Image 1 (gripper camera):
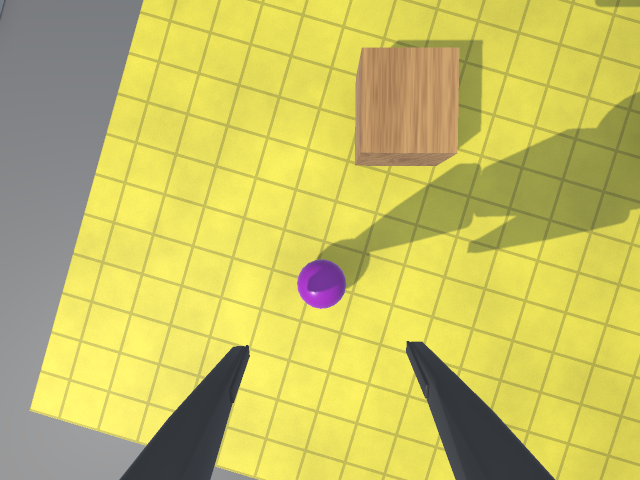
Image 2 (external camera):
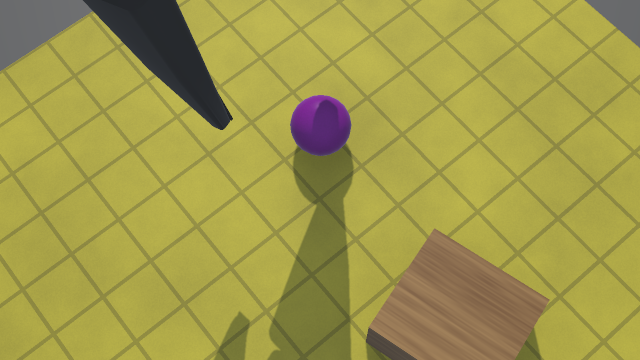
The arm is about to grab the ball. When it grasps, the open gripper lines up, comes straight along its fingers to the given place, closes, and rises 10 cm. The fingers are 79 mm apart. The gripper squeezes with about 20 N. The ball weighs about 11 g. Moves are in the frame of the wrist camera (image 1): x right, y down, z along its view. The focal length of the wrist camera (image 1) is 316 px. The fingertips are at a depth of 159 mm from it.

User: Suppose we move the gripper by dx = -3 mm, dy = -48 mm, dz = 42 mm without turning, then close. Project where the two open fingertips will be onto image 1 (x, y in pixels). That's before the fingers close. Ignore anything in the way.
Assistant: (258, 252) and (382, 248)

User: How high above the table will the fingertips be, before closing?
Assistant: 30 mm

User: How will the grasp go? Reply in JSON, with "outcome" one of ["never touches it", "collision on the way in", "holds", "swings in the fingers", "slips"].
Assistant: {"outcome": "never touches it"}

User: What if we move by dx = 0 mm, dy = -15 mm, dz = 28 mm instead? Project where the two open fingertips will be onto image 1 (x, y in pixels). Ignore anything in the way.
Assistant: (259, 308) and (393, 304)

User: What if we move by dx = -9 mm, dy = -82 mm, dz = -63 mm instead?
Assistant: (172, 153) and (431, 145)

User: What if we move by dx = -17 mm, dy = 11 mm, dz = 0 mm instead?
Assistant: (216, 372) and (372, 368)
